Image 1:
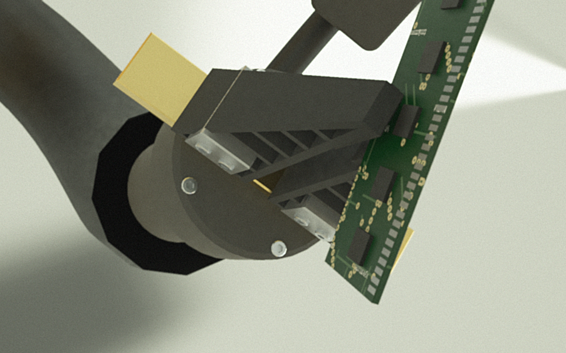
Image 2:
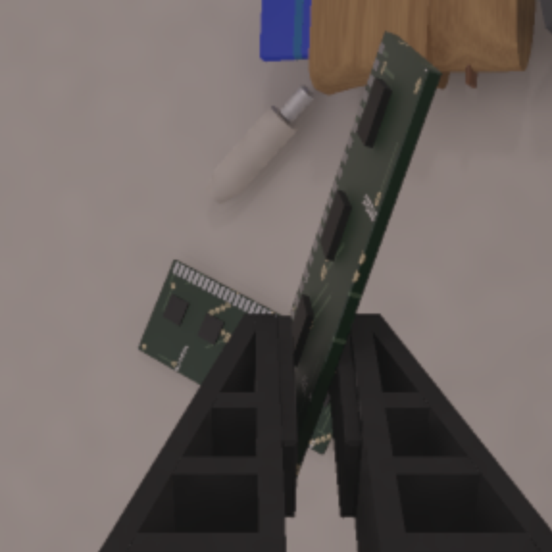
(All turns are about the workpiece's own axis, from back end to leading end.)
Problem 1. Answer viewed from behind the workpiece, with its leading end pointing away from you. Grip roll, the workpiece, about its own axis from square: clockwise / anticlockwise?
clockwise
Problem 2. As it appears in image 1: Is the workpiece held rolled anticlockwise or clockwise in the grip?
anticlockwise
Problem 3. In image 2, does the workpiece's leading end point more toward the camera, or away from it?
away
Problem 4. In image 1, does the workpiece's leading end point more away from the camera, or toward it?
toward
